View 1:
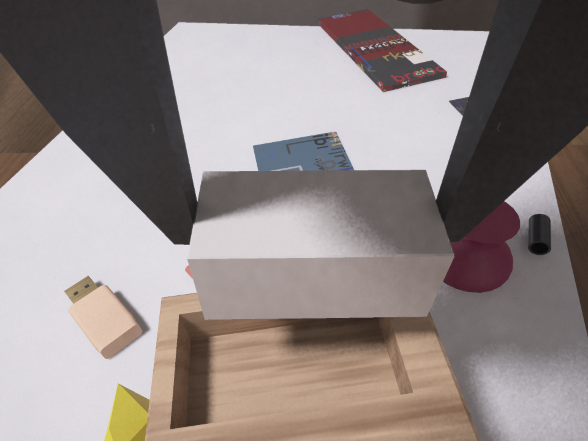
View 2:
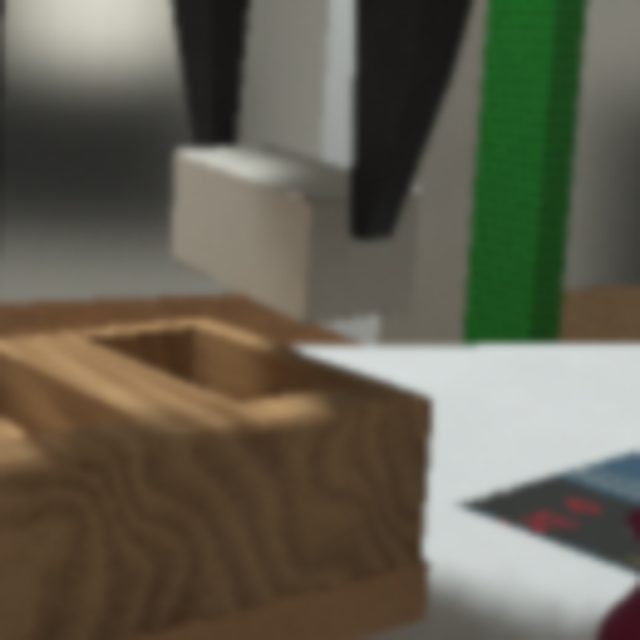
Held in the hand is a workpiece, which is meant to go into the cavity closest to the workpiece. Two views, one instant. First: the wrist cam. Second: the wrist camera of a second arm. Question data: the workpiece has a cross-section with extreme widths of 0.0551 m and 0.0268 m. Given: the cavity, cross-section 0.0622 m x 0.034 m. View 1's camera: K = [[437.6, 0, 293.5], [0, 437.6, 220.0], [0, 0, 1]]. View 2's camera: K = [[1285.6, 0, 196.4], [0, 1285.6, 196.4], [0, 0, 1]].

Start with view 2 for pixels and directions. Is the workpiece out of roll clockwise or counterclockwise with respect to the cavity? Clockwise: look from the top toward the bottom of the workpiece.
clockwise
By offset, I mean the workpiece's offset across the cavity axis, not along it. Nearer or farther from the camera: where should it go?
farther
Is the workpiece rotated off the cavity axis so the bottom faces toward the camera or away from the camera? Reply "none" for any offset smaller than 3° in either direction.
away
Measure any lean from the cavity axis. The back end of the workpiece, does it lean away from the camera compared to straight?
No
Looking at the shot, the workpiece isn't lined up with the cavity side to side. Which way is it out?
Right
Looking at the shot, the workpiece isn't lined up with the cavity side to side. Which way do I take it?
Left
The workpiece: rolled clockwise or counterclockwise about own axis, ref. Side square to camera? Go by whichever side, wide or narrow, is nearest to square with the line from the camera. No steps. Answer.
counterclockwise
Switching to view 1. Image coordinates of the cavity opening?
(285, 350)
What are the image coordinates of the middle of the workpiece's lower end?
(313, 274)
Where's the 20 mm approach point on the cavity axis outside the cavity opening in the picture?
(279, 310)
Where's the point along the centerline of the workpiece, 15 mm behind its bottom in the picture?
(315, 238)
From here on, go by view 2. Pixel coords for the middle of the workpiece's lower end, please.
(284, 283)
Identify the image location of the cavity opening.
(212, 359)
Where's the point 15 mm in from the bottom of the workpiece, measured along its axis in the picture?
(287, 217)
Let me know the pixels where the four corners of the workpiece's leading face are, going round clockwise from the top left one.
(171, 258), (268, 248), (410, 311), (302, 326)
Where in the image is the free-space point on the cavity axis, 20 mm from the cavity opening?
(217, 271)
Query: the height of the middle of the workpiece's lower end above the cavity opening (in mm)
18
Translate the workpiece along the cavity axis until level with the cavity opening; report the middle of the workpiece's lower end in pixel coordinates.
(279, 365)
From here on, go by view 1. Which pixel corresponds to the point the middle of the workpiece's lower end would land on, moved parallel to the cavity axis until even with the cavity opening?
(315, 312)
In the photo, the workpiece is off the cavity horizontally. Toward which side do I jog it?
The left side
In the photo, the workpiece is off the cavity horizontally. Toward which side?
The right side
